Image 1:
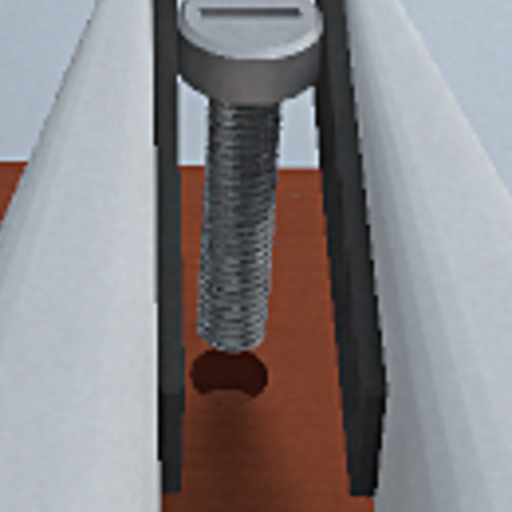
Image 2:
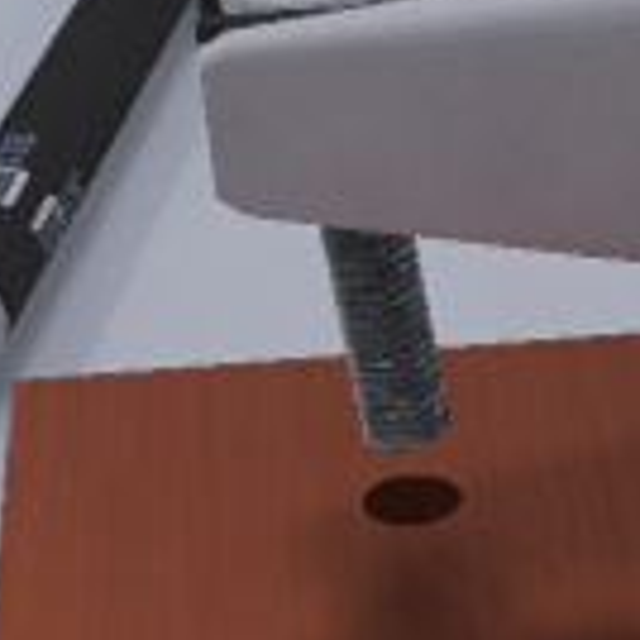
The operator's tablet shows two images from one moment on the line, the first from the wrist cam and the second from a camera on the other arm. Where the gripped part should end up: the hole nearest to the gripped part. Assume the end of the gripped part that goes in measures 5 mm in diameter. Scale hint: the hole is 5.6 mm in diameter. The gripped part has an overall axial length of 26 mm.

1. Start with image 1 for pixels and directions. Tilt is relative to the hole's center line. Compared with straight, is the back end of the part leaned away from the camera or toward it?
Away from the camera
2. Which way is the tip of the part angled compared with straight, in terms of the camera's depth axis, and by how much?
Toward the camera, 6°
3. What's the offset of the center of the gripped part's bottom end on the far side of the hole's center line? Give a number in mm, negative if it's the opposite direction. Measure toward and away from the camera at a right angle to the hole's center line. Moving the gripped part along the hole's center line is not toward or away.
-0.1
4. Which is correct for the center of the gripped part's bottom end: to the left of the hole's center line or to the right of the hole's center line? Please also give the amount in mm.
0.0 mm
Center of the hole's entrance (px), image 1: (229, 375)
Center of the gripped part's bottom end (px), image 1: (231, 331)
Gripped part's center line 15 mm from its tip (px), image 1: (241, 156)
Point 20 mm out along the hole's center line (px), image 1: (239, 165)
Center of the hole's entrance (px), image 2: (412, 499)
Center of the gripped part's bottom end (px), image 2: (407, 429)
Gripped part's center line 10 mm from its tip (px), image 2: (373, 266)
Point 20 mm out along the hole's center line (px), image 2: (384, 168)
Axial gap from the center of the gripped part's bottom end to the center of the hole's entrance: 4.5 mm
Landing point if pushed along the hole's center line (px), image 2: (413, 499)
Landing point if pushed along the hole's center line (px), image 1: (229, 375)
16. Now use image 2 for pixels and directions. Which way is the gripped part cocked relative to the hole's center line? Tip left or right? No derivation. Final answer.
Right
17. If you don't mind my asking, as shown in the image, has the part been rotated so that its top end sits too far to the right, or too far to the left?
Its top end sits 6° too far to the left.
